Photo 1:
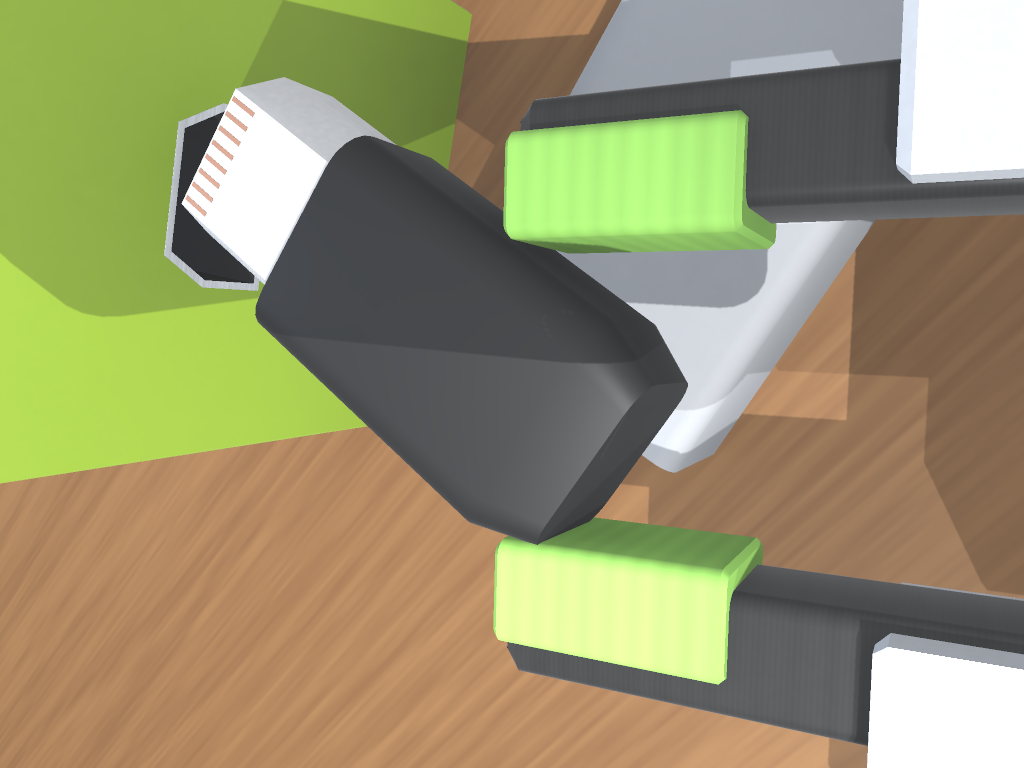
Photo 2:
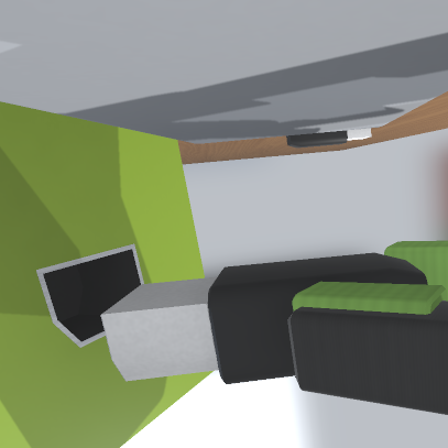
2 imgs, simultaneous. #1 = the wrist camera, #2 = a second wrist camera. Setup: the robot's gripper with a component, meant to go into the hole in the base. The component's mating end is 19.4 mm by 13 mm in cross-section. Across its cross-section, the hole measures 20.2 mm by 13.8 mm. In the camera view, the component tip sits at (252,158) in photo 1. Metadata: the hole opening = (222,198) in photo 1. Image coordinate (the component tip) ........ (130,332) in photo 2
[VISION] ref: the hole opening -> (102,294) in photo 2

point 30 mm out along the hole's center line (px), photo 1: (426,231)
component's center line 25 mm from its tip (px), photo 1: (403,285)
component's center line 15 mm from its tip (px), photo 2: (215,322)
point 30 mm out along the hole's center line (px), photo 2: (237,294)
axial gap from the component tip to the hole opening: 10 mm
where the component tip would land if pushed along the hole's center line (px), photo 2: (89,330)
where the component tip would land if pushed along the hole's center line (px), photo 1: (191,150)
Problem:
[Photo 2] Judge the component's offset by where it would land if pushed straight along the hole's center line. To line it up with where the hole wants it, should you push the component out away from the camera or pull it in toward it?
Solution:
Push out
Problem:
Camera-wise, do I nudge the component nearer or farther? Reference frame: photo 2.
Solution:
farther
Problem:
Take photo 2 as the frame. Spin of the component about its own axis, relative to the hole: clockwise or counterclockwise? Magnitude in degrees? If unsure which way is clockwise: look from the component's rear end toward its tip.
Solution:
1 degree clockwise
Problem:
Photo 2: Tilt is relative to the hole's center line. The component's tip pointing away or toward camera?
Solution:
toward
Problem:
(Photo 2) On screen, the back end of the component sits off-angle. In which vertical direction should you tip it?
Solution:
Down
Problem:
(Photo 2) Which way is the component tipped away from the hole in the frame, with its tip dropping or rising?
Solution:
dropping
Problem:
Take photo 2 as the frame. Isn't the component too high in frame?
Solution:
No
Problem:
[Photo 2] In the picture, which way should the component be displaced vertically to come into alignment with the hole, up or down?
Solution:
Up
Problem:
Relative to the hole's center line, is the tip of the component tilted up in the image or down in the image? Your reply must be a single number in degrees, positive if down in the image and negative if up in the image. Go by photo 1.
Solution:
-25
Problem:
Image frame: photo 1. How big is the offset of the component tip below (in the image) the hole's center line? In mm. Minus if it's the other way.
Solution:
-5
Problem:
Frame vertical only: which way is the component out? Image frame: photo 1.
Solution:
Toward the top
